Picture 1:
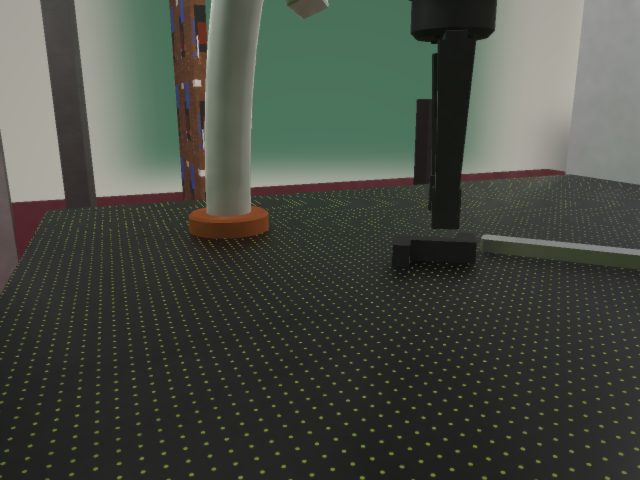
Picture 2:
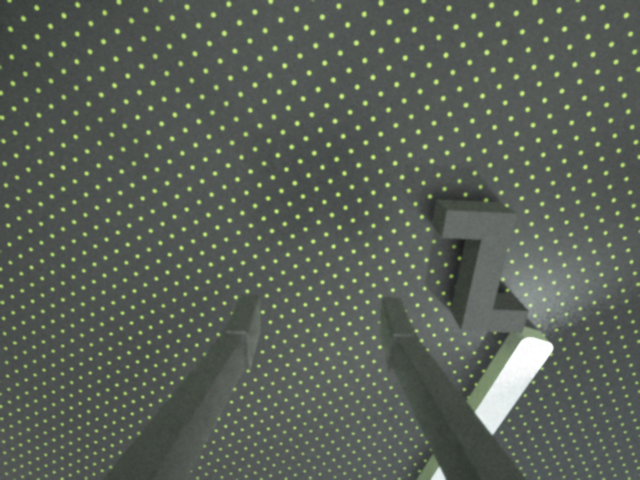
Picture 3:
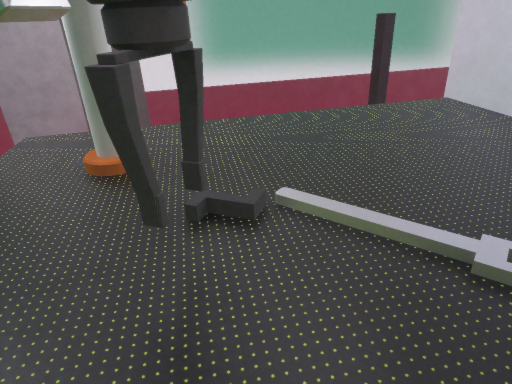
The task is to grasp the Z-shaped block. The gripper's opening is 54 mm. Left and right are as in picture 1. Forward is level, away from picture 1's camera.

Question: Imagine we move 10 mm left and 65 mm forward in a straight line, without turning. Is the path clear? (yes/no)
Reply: yes
